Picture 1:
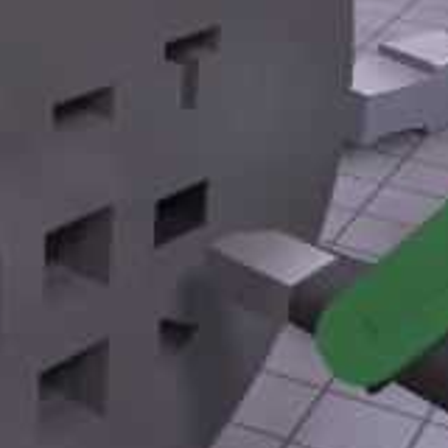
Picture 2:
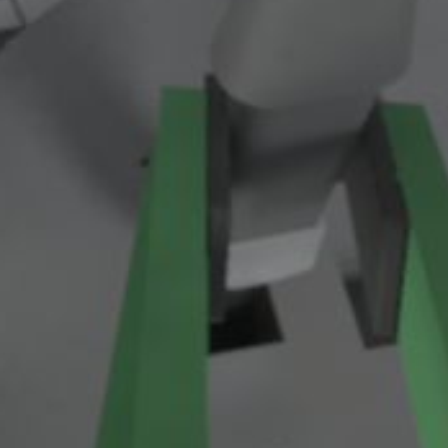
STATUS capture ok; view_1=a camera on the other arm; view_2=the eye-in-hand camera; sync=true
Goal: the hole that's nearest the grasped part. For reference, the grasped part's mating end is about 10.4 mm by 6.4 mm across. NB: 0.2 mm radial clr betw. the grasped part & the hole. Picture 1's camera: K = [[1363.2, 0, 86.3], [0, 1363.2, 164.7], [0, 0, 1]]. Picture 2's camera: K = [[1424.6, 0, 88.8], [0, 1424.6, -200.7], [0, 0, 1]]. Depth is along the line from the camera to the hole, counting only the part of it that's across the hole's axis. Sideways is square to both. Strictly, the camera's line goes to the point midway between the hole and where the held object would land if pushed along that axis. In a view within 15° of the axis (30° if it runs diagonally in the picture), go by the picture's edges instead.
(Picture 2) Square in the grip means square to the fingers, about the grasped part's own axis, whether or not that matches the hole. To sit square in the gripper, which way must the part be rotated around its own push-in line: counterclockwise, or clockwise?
It must be rotated clockwise, by 17.8 degrees.
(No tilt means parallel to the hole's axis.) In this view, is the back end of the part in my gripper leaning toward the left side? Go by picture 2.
Yes
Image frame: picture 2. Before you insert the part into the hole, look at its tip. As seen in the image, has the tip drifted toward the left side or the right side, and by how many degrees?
The right side, 1.7 degrees
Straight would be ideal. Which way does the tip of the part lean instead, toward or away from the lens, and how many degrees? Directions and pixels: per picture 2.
Toward the lens, 1.5°
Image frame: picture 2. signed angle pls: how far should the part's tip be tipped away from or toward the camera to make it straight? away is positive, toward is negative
+1.5°
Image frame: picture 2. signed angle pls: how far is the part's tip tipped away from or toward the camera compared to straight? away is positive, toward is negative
-1.5°
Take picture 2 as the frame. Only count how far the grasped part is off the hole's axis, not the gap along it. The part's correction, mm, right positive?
-1 mm
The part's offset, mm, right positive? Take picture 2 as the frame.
1 mm
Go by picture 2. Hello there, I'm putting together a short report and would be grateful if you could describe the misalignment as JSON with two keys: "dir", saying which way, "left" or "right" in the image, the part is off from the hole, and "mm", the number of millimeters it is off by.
{"dir": "right", "mm": 1}
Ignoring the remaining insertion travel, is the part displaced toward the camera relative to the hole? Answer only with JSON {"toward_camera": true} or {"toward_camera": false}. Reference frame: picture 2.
{"toward_camera": false}
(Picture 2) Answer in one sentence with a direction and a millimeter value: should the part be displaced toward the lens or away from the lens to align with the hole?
It should be displaced 2 mm toward the lens.
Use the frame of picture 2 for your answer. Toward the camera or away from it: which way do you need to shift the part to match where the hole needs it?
Toward
